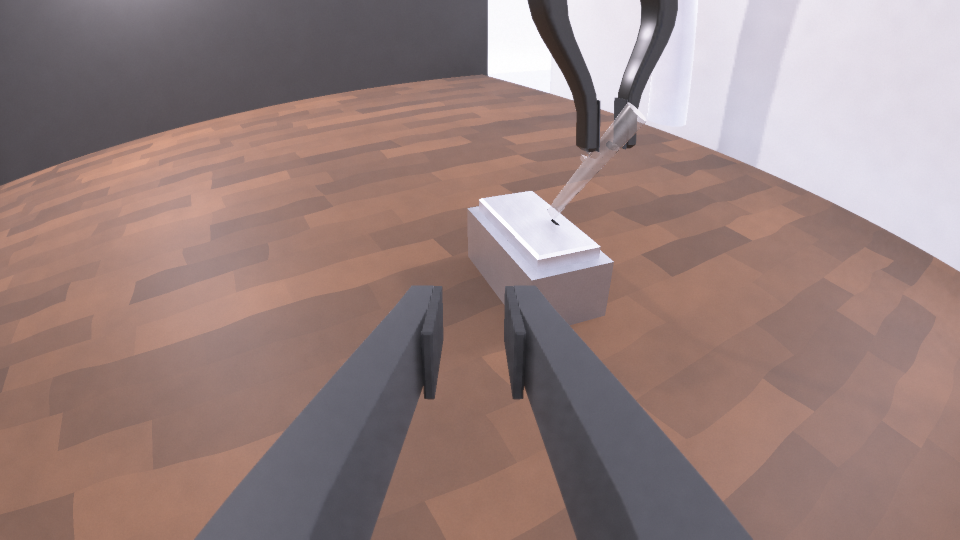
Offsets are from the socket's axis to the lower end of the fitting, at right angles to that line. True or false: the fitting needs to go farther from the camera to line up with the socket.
False

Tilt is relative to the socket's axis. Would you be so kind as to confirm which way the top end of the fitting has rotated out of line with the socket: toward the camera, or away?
Toward

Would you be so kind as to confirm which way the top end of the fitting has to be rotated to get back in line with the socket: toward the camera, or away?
Away

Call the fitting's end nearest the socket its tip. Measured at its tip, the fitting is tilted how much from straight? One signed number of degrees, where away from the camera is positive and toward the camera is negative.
+7.9°

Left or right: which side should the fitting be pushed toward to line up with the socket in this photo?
right

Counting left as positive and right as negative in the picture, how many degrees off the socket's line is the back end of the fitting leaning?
-31.9°

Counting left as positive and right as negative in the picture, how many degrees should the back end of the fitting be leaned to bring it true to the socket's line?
31.9°
